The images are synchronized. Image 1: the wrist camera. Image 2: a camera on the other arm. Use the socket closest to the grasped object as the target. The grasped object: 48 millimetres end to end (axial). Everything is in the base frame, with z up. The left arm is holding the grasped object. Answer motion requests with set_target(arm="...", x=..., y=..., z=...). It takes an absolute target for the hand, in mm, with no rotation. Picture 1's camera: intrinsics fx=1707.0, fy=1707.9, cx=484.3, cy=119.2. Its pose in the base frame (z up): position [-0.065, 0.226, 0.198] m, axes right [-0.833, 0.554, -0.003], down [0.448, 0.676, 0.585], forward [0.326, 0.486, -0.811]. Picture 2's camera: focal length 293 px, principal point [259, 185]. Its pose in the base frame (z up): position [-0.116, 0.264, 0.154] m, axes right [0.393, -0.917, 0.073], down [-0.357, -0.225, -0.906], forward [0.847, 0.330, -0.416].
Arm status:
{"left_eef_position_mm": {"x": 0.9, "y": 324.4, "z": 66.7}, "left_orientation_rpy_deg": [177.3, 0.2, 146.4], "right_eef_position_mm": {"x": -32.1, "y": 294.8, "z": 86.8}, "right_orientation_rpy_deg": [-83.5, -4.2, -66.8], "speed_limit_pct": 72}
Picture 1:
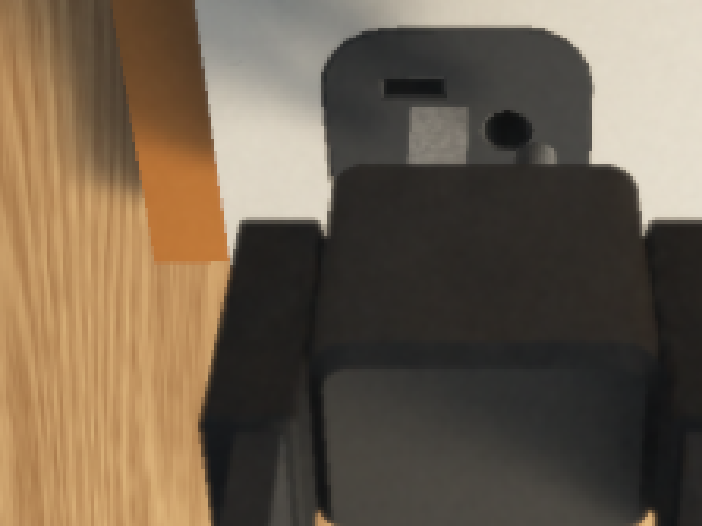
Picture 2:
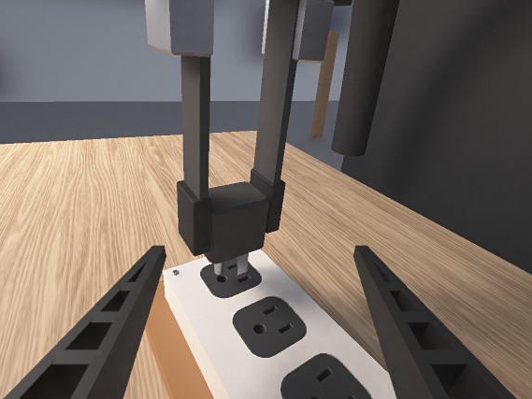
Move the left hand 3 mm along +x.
set_target(arm="left", x=3.9, y=324.4, z=66.7)
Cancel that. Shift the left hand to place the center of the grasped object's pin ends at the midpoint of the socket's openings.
set_target(arm="left", x=4.7, y=324.3, z=59.0)
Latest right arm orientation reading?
[-83.5, -4.2, -66.8]
